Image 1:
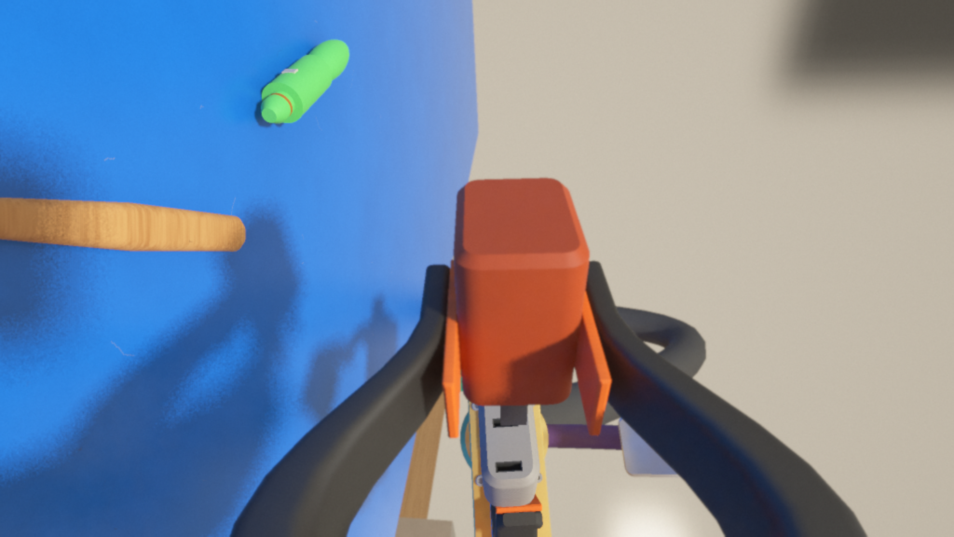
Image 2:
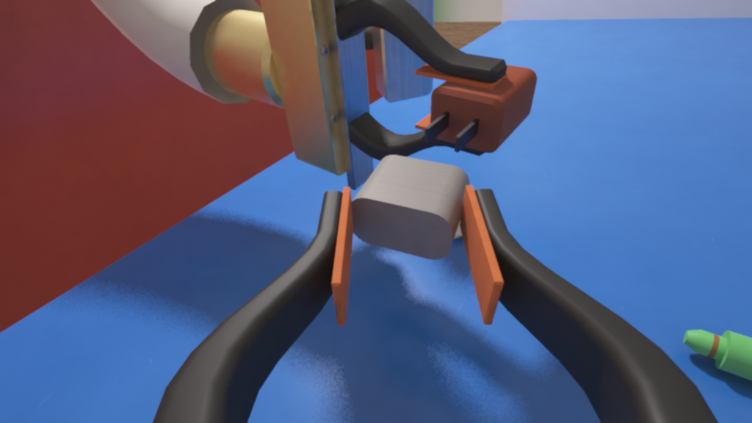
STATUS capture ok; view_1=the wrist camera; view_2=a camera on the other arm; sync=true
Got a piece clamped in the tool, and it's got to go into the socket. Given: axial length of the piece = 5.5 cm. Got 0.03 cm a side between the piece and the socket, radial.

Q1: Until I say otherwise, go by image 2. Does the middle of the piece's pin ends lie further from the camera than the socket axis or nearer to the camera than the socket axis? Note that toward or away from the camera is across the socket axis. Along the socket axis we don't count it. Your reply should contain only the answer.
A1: Nearer
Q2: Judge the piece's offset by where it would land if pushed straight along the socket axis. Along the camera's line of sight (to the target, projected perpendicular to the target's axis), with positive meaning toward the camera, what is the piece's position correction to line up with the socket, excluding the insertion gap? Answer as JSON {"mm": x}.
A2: {"mm": -1.9}
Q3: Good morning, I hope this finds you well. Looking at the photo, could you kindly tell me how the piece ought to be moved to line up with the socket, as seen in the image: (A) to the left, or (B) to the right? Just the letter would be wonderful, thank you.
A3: A
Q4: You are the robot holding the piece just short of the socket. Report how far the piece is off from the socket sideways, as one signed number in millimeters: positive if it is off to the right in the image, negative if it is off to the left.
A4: +1.5 mm
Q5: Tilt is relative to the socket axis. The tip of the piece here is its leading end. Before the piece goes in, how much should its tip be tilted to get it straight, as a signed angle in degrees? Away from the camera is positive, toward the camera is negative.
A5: -7°
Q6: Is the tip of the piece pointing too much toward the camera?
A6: No
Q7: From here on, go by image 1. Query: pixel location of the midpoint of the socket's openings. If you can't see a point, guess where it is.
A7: (507, 443)
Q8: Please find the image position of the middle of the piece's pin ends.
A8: (511, 402)
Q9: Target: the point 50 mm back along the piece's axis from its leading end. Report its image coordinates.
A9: (516, 234)
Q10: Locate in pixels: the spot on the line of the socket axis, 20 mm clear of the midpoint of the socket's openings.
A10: (507, 418)
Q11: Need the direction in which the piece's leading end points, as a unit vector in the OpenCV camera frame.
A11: [0.03, 0.80, 0.60]
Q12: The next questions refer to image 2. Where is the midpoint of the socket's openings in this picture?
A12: (415, 179)
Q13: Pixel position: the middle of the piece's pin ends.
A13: (440, 140)
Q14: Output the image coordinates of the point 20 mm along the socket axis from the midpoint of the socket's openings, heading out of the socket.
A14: (431, 149)
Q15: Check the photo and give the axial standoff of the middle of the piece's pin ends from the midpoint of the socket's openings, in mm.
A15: 25.4 mm
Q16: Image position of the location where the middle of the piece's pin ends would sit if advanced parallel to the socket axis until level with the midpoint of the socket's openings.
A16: (421, 177)
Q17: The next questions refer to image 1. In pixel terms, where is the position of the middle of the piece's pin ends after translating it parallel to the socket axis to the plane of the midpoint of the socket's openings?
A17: (510, 436)
